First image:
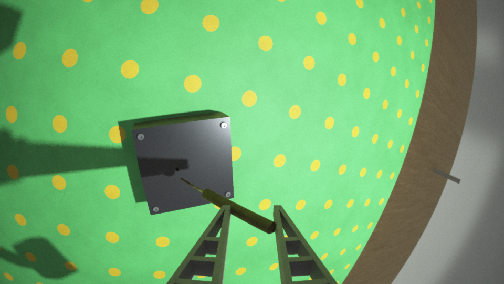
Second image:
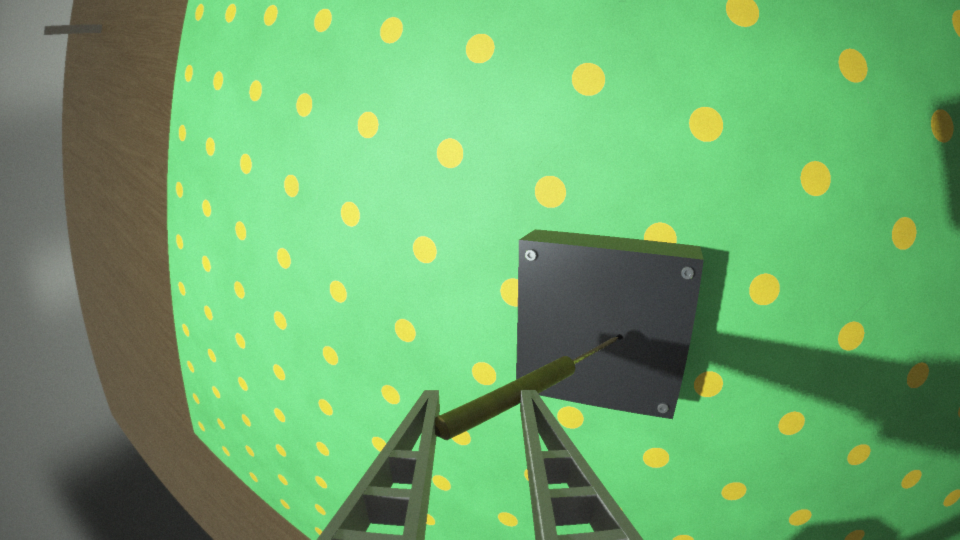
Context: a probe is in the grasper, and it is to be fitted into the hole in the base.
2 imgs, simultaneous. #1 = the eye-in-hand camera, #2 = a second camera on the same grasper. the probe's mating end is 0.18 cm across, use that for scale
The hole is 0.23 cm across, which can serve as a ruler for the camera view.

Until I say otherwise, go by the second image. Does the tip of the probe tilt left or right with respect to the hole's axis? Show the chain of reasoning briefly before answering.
Tip at (617, 337)
50 mm back along its center line: (526, 387)
If it were straight, that would be at (592, 411)
The difference has a component of 72.1 px left
At about 3.39 px/mm, that's 72.1 / 3.39 = 21.3 mm
Its back end leans asin(21.3 / 50) = 25° that way, so its tip points right
So: Right
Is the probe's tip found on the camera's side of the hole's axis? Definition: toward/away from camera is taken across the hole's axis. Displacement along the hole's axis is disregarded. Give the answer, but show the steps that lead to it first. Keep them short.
The second image: tip at (617, 337), hole at (619, 337)
The first image: tip at (179, 178), hole at (177, 169)
Let g be the gap along the axis, d the offset away from the second image's camera, and s the offset to the right in the second image
s ≈ -0.8 mm
In the second image it looks 0.1 mm out along the axis: 0.44 g + 0.9 d = 0.1
In the first image it looks 6.2 mm out along the axis: 0.42 g - 0.87 d - 0.26 s = 6.2
Solving: g = 7.2 mm, d = -3.4 mm
So: Yes
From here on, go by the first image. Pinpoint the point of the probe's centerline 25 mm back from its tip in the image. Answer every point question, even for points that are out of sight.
(200, 190)
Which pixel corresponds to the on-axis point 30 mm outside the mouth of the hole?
(183, 188)
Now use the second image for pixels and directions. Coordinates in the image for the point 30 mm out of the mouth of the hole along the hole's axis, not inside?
(608, 374)
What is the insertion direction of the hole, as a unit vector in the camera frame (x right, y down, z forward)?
[0.41, -0.28, 0.87]
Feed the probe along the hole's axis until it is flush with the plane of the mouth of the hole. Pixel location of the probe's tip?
(620, 329)
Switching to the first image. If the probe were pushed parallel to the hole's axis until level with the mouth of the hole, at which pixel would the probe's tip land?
(178, 173)
